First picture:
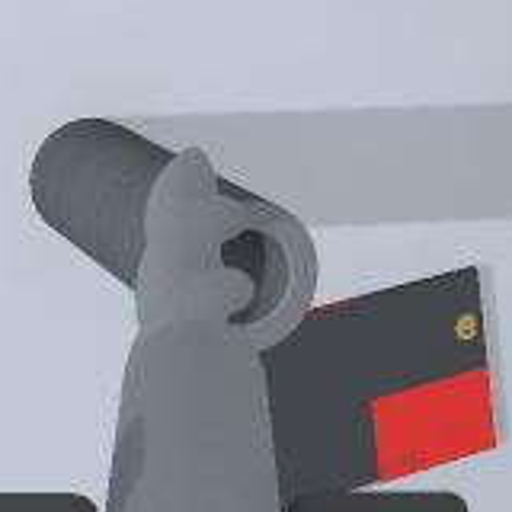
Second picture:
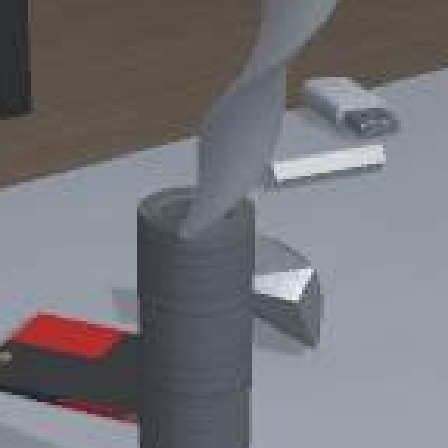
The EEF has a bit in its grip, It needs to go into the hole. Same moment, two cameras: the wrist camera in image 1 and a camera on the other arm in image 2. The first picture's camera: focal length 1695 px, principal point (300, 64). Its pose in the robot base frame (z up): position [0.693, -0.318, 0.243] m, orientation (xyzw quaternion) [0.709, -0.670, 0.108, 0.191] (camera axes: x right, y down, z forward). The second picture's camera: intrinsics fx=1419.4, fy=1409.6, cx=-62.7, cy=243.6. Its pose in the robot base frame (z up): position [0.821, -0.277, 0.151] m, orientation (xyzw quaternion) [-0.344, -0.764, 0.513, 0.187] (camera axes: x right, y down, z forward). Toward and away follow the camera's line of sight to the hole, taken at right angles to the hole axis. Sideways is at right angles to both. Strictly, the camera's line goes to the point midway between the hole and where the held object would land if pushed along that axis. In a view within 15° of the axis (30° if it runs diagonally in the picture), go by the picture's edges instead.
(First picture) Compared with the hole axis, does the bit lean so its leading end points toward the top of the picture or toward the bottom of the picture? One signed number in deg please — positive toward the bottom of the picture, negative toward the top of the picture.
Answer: -12
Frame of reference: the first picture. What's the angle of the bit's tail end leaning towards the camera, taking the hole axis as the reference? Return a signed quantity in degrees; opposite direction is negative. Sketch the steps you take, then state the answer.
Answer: Leading end at (196, 192)
50 mm back along its center line: (194, 324)
If it were straight, that would be at (398, 304)
The difference has a component of 147.2 px nearer to the camera
At about 10.2 px/mm, that's 147.2 / 10.2 = 14.4 mm
Its tail end leans asin(14.4 / 50) = 17° that way, so its leading end points further from the camera
Answer: 17
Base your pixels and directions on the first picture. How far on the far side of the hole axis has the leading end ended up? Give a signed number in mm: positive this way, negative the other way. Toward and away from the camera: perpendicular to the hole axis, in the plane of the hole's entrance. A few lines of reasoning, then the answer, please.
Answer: The first picture: leading end at (196, 192), hole at (247, 278)
The second picture: leading end at (200, 226), hole at (195, 208)
Let g be the gap along the axis, d the offset away from the first picture's camera, and s the offset downward in the first picture
s ≈ -5.5 mm
In the first picture it looks -10.1 mm out along the axis: 0.45 g + 0.89 d + 0.03 s = -10.1
In the second picture it looks -2.7 mm out along the axis: 0.92 g + 0.35 d + 0.17 s = -2.7
Solving: g = 2.9 mm, d = -12.6 mm
Answer: -12.6
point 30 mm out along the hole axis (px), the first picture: (358, 349)
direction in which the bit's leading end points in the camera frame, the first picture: [-0.06, -0.15, 0.99]
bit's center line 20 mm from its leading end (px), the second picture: (247, 114)
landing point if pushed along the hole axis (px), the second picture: (200, 243)
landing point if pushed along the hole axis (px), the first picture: (187, 187)
